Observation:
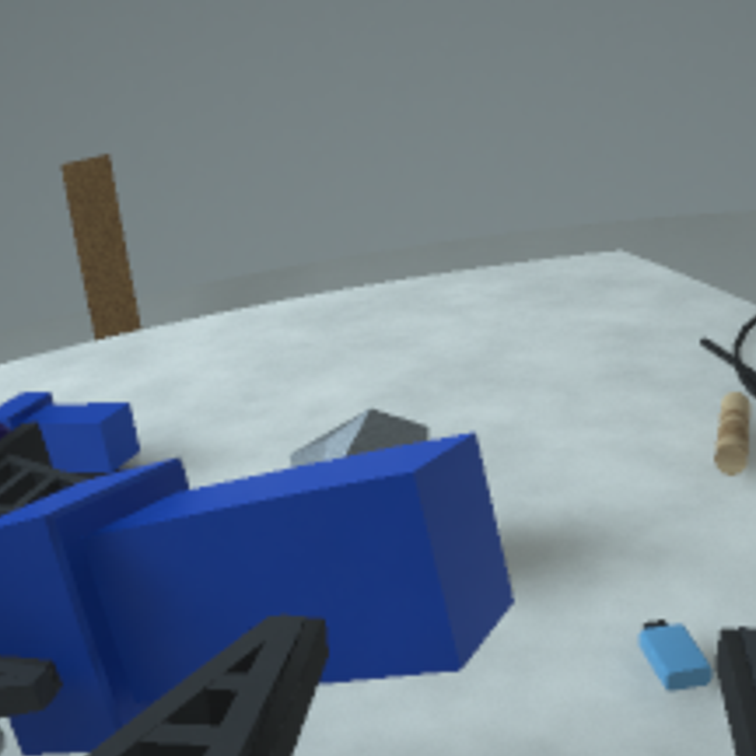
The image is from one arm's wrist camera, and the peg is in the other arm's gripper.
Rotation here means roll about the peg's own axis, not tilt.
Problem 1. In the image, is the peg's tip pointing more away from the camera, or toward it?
Toward
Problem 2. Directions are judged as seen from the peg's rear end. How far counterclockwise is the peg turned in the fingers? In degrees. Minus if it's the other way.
13
